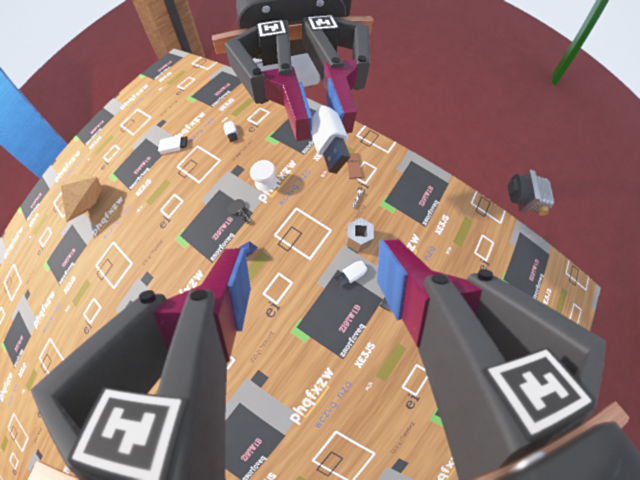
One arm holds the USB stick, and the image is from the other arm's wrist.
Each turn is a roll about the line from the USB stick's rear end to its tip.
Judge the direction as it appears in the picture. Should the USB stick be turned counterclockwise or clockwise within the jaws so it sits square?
counterclockwise
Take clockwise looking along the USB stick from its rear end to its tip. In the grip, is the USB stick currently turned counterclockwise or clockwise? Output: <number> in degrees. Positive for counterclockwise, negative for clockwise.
30
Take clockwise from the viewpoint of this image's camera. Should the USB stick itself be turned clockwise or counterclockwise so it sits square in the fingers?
counterclockwise
